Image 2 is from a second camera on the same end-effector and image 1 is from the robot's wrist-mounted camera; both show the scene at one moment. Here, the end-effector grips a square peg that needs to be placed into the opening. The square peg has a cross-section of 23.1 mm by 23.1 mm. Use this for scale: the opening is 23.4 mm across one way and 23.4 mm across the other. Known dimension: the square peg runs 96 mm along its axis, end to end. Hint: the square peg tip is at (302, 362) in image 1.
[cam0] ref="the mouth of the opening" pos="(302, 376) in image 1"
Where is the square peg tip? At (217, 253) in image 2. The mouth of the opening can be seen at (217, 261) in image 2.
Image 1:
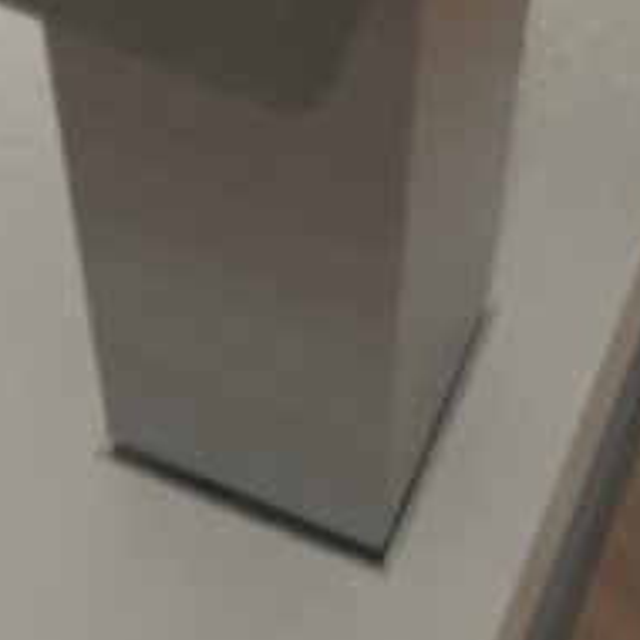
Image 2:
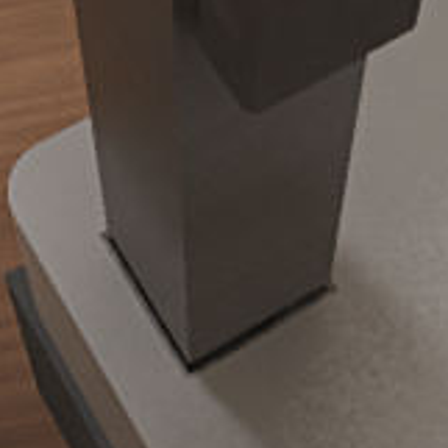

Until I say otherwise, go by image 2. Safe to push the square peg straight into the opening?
Yes. It's lined up and straight, so slide it straight in.
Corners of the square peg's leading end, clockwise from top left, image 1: (228, 188), (490, 290), (382, 550), (108, 436)
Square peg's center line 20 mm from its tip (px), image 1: (302, 256)
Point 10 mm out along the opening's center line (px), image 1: (302, 326)
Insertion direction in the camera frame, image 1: [0.00, 0.56, 0.83]
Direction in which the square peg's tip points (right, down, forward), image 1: [0.00, 0.56, 0.83]
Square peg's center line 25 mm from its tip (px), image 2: (217, 178)
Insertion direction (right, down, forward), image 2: [0.00, 0.56, 0.83]
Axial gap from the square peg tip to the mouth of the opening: 3 mm
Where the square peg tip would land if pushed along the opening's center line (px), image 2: (217, 261)
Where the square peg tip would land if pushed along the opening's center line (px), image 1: (302, 376)
